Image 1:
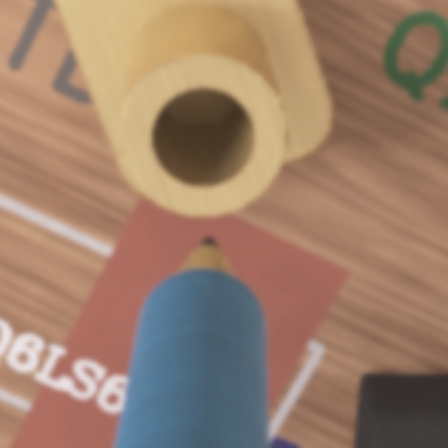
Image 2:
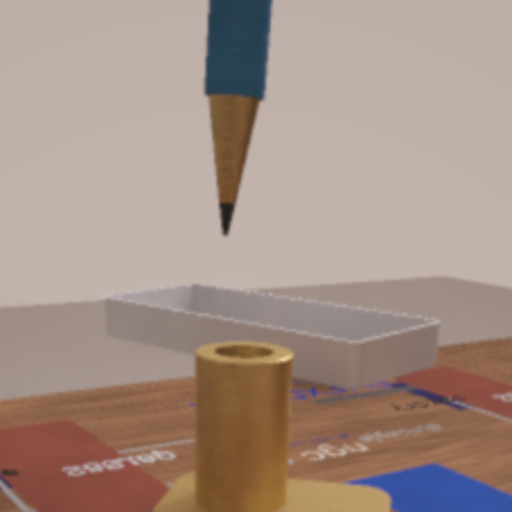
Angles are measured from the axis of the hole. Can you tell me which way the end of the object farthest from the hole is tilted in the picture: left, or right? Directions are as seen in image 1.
Left
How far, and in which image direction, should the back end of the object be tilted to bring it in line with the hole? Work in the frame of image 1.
3° to the right
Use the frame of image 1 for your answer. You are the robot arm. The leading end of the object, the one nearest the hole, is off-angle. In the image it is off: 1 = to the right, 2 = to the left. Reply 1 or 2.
1
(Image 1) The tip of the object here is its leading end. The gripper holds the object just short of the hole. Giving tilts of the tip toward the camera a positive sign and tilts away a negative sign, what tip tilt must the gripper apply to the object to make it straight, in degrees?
+2°
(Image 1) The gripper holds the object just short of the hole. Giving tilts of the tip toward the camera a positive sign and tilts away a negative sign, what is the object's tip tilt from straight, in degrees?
-2°
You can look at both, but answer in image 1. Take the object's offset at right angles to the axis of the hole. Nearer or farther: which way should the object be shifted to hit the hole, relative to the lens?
Nearer
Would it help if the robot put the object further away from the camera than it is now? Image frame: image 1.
No
